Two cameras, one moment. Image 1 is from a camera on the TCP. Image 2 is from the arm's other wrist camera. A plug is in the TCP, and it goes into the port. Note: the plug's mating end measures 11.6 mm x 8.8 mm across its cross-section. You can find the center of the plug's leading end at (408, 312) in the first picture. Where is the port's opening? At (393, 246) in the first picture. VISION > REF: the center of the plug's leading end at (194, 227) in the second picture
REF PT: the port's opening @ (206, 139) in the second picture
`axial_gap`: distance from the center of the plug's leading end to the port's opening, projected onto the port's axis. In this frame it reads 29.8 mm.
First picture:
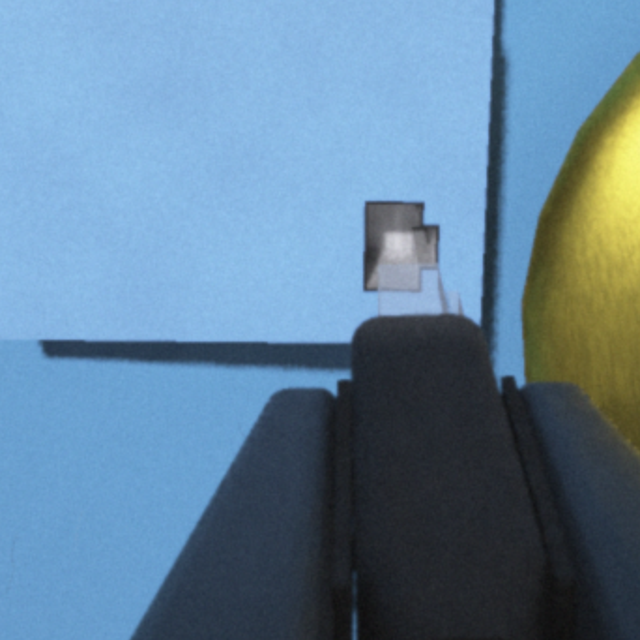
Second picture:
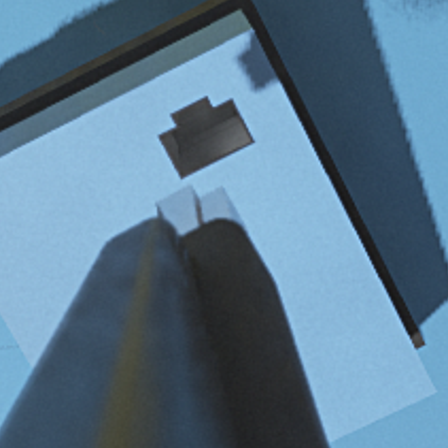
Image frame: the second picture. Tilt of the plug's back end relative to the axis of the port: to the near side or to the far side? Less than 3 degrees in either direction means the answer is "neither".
neither
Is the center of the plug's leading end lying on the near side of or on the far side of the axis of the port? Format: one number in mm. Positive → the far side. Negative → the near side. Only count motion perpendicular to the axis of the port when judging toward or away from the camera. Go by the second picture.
1
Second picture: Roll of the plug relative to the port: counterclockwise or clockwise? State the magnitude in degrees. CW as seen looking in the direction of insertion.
Counterclockwise, 2 degrees
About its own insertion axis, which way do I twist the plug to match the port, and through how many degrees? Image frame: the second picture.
Clockwise, through 2 degrees.
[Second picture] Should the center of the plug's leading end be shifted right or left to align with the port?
Right
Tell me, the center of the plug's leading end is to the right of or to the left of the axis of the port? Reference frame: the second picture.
Left
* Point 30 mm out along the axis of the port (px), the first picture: (406, 349)
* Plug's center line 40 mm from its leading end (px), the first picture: (440, 548)
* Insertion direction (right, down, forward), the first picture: [-0.01, -0.19, 0.98]
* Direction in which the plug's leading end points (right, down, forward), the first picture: [-0.01, -0.19, 0.98]
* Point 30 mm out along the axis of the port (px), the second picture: (225, 214)
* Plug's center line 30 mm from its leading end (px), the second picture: (215, 356)
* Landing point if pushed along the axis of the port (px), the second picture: (181, 150)
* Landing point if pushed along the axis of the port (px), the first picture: (395, 217)
